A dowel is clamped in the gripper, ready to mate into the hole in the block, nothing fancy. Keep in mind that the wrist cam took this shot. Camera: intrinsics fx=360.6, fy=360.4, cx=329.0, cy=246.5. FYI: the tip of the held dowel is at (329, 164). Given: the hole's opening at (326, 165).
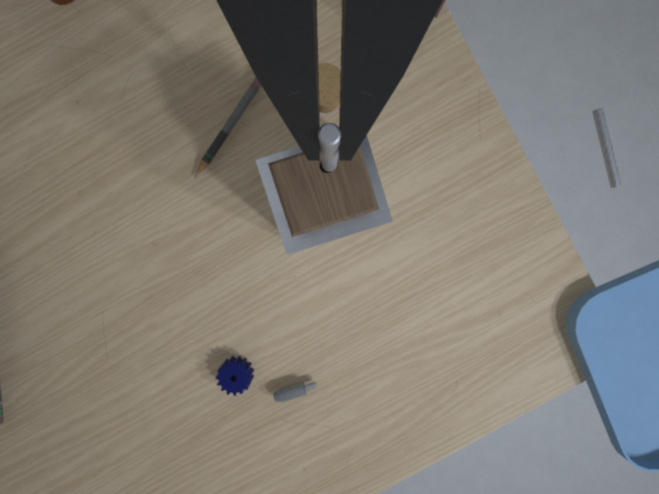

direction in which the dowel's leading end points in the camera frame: [0.00, -0.08, 1.00]
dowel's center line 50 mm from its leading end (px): (329, 144)
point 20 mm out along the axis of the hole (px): (326, 159)
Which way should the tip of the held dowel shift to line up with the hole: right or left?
left
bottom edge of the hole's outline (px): (326, 173)
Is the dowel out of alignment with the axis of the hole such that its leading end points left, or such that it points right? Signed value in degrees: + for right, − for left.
0
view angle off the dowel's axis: 8°
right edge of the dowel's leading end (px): (335, 164)
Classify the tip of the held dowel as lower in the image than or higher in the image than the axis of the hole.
lower
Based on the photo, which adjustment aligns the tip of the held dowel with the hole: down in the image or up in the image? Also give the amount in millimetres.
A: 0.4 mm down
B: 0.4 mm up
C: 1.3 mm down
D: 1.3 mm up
D
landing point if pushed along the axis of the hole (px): (329, 167)
